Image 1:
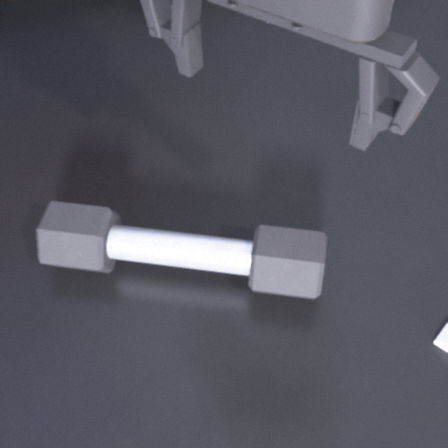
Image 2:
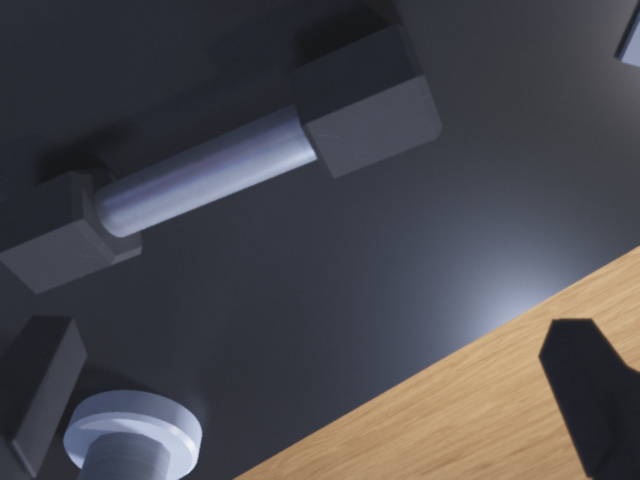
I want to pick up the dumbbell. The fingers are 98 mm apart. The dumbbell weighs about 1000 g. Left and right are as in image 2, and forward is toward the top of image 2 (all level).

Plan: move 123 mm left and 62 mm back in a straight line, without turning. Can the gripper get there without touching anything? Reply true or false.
true
